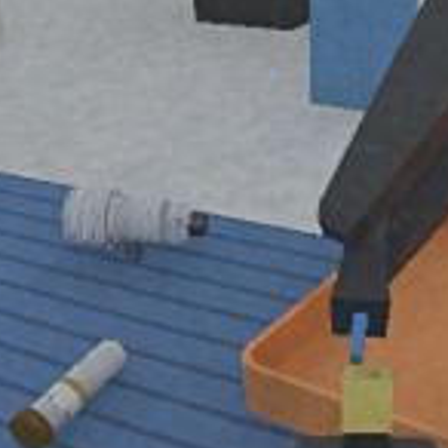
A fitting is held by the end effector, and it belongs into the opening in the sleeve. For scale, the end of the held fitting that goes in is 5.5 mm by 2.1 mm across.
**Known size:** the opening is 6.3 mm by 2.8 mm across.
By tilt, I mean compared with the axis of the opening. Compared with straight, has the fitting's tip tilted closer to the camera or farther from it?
Closer to the camera.

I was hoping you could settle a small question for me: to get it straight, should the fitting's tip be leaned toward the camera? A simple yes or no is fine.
No

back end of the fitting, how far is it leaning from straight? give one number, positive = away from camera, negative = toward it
+29°

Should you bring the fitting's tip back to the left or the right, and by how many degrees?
The right, 3°

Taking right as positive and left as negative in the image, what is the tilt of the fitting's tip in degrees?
-3°

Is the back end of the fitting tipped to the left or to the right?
right

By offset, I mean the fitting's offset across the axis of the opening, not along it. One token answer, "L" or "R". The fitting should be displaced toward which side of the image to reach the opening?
R

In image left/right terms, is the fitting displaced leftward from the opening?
Yes
